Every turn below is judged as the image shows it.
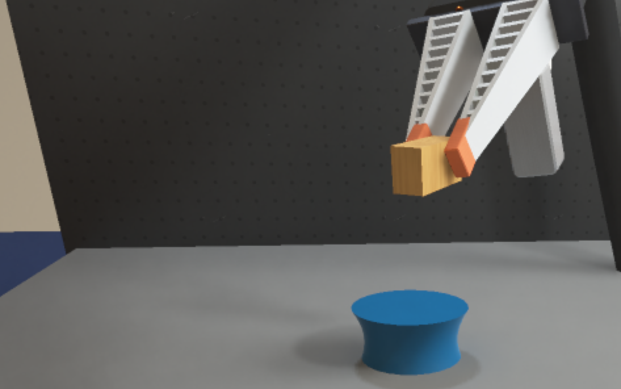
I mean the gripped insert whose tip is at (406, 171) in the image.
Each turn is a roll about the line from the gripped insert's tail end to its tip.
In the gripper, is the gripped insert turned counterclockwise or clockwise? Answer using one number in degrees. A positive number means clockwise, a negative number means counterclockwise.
9

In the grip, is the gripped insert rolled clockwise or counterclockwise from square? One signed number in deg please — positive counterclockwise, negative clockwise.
-9

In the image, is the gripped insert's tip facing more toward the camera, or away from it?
Toward
